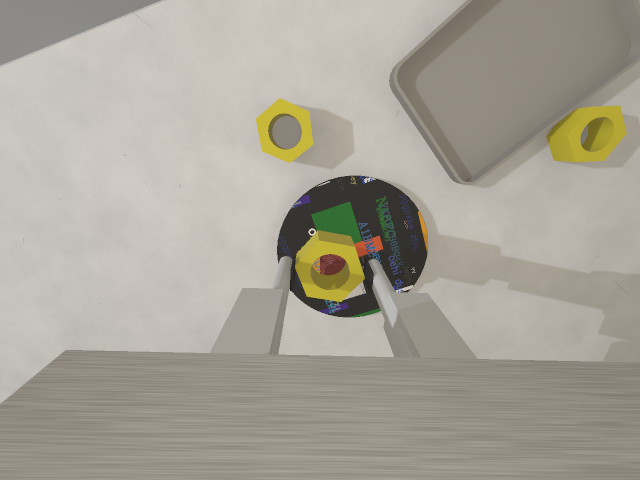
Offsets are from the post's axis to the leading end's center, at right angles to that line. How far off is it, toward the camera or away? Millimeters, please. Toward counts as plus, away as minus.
+19.6 mm
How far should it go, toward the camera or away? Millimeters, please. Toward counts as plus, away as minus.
-19.6 mm
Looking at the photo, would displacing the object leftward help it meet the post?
No
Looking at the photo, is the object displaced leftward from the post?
Yes
